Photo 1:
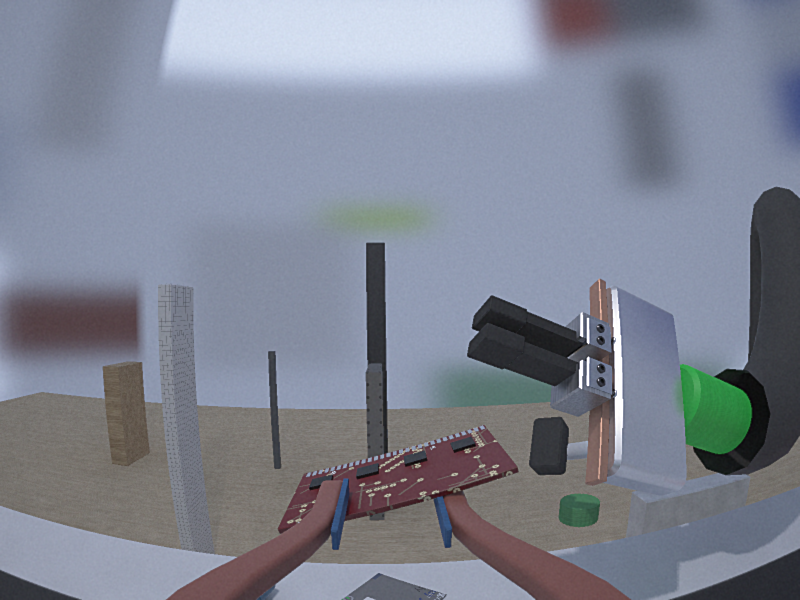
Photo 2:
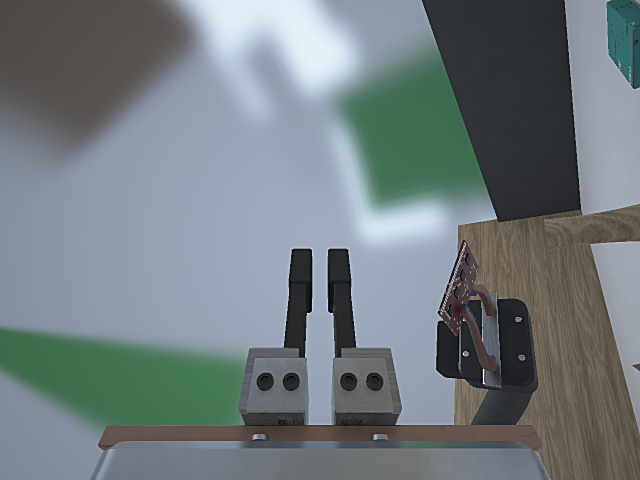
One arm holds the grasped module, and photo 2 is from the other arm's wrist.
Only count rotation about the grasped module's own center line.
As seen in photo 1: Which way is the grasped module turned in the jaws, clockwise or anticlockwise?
anticlockwise
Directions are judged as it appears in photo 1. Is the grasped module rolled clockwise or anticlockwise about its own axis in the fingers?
anticlockwise
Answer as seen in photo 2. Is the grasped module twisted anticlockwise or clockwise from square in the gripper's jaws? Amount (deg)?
clockwise, 15°
